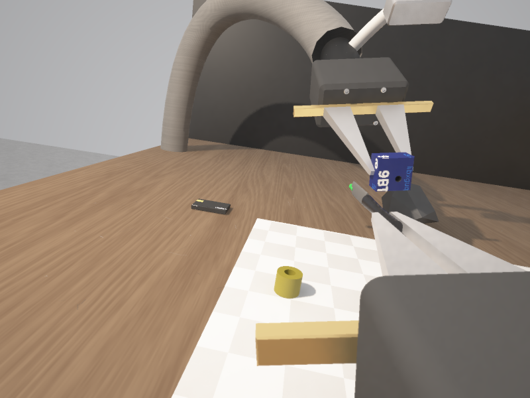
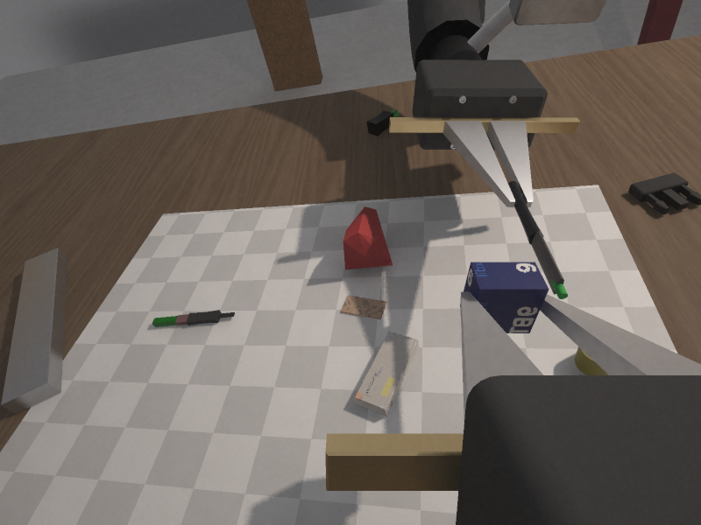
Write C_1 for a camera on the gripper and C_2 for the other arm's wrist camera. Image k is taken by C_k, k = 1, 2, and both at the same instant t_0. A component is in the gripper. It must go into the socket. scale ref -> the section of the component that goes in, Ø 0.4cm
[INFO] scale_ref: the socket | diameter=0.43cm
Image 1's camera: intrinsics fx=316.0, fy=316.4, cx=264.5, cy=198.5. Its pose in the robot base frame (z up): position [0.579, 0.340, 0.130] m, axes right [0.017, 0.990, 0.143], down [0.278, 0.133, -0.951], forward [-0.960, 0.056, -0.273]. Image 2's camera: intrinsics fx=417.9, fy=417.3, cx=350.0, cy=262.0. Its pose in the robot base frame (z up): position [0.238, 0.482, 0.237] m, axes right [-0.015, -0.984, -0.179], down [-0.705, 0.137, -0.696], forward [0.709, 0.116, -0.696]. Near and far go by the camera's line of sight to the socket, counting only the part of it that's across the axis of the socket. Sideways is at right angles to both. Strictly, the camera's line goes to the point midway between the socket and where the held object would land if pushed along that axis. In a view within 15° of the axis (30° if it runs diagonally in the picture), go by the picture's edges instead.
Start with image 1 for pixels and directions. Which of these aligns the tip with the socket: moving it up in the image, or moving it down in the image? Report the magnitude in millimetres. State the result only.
5.6 mm up
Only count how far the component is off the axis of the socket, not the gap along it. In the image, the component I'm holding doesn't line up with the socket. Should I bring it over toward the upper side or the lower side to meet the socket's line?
upper
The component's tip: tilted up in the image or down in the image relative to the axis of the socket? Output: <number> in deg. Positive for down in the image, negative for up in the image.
3
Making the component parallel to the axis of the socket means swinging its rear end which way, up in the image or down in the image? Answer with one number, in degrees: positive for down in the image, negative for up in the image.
3
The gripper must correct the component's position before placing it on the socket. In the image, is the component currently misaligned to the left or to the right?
To the left
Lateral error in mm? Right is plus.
-33.7 mm
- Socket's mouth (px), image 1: [398, 178]
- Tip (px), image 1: [351, 186]
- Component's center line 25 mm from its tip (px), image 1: [361, 195]
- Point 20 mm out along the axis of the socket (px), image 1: [410, 187]
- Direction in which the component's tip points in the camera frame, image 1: [0.00, -0.29, 0.96]
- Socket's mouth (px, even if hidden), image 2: [486, 289]
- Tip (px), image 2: [563, 296]
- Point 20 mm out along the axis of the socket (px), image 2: [476, 259]
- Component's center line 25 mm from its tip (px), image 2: [544, 256]
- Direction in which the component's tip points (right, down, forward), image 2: [-0.01, 0.70, -0.71]
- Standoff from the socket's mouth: 0.3 mm
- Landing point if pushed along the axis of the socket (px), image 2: [563, 296]
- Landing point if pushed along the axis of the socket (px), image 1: [351, 186]
